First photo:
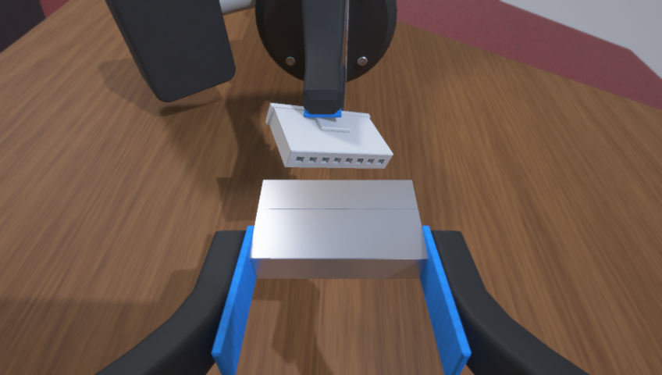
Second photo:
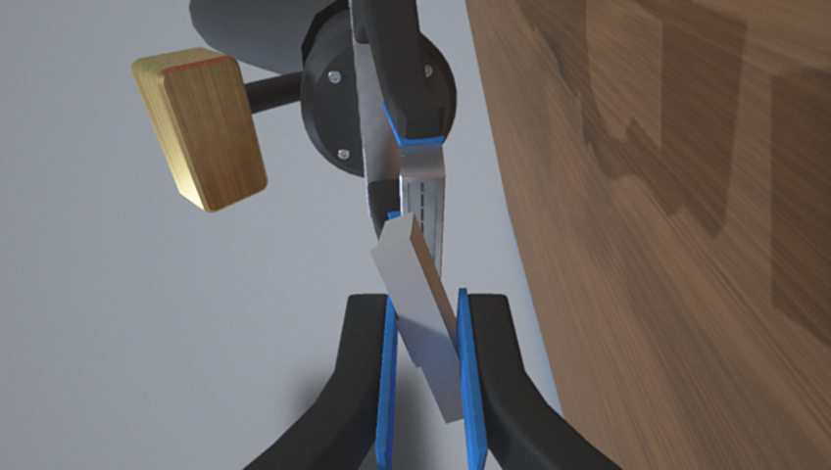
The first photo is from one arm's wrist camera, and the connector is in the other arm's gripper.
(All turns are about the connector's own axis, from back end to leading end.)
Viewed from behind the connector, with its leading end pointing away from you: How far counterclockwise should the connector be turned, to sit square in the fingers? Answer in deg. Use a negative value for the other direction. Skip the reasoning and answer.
-21
